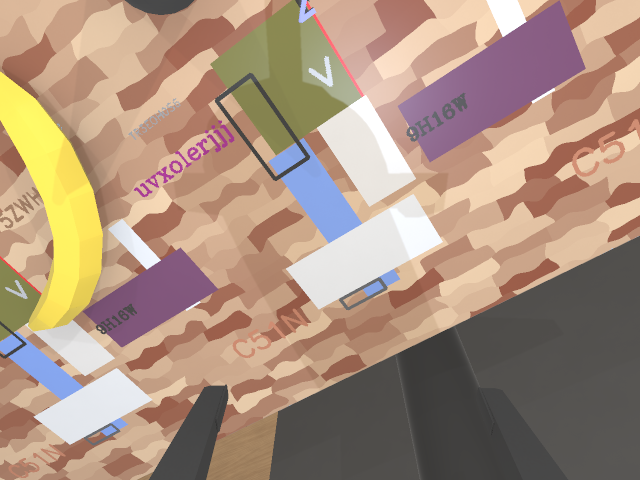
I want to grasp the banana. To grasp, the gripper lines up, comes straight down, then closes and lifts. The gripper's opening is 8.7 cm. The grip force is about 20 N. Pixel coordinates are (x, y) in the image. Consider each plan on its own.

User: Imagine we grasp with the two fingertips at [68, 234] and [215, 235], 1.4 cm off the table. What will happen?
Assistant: A finger hits the banana on the way in.

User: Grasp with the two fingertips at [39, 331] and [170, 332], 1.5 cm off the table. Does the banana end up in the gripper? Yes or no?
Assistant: No

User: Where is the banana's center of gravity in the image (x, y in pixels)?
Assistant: [61, 227]
